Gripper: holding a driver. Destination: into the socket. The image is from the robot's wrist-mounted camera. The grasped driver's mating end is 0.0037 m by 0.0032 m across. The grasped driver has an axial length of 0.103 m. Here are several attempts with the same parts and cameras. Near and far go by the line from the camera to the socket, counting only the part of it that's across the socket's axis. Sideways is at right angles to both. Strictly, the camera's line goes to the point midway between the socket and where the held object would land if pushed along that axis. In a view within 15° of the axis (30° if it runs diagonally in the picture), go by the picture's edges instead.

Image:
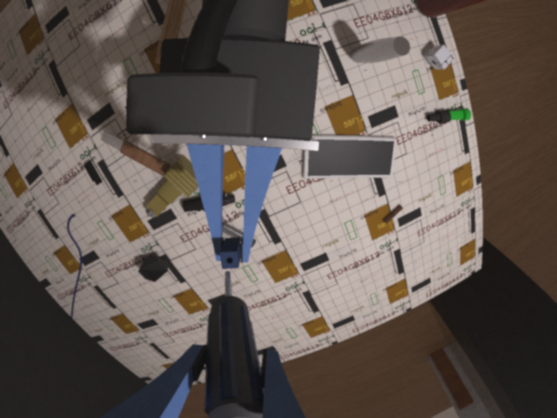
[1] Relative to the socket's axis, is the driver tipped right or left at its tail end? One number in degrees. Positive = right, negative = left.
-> 7
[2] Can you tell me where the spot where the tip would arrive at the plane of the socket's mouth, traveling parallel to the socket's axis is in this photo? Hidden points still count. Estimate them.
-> (229, 265)

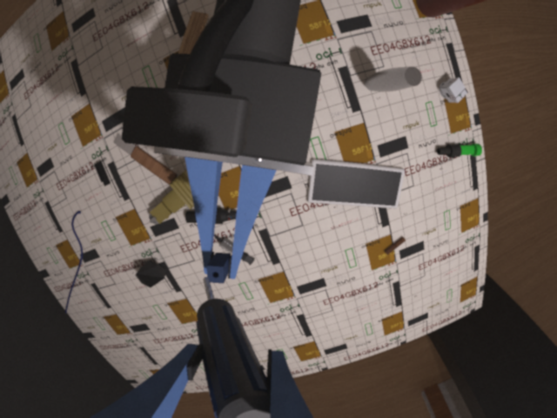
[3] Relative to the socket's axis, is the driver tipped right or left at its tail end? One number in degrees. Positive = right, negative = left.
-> 18
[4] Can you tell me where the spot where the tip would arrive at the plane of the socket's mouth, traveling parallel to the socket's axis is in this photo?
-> (210, 272)

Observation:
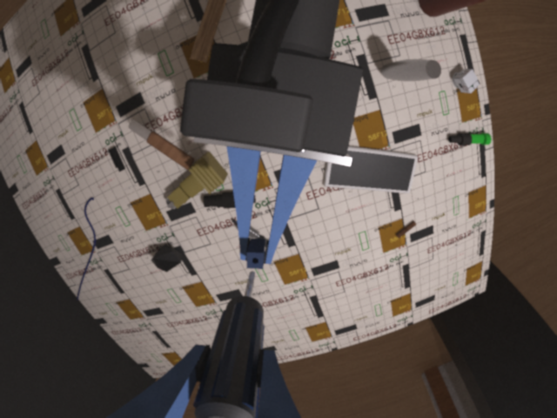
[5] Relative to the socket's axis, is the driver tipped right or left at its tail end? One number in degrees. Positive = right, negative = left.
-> 0
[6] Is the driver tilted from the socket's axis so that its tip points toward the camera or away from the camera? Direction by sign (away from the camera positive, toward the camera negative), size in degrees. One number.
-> 0
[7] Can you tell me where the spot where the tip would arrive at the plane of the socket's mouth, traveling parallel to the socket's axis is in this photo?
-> (254, 260)

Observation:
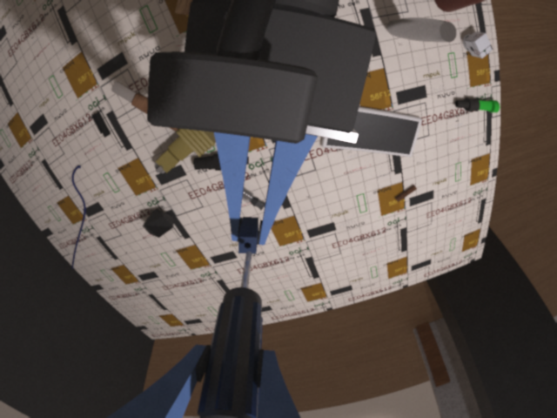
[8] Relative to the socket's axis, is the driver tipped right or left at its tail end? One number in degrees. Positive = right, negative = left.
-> 0
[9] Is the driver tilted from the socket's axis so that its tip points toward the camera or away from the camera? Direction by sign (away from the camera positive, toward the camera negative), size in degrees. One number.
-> 0
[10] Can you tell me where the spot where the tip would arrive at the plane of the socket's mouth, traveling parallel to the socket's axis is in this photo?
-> (250, 245)

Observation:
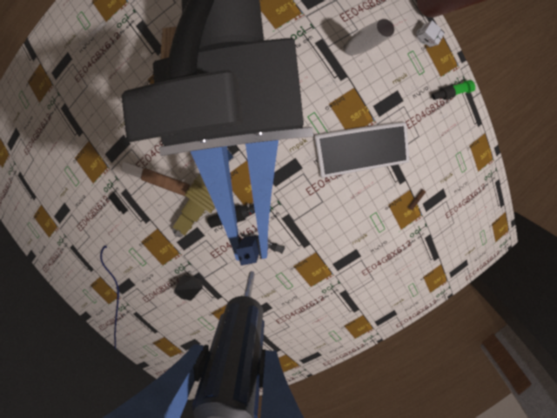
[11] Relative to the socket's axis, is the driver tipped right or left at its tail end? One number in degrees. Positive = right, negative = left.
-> 3
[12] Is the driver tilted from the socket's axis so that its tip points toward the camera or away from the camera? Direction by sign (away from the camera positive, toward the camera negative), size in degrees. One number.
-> -2
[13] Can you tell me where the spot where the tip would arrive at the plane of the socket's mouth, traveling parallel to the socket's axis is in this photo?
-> (254, 264)

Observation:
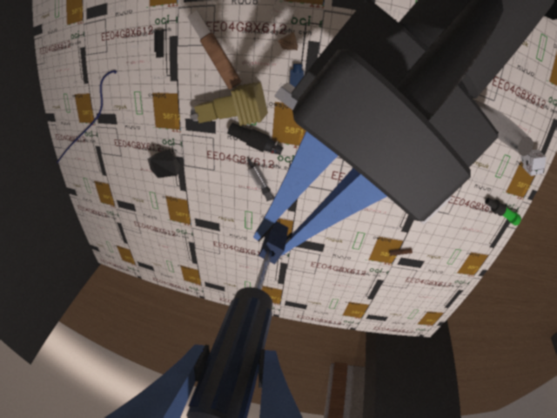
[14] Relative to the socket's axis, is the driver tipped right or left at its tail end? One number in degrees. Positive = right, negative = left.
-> -2
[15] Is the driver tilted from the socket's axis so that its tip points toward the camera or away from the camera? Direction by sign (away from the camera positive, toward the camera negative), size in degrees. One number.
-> 0
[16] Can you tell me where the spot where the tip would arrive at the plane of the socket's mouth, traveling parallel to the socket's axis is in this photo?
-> (269, 252)
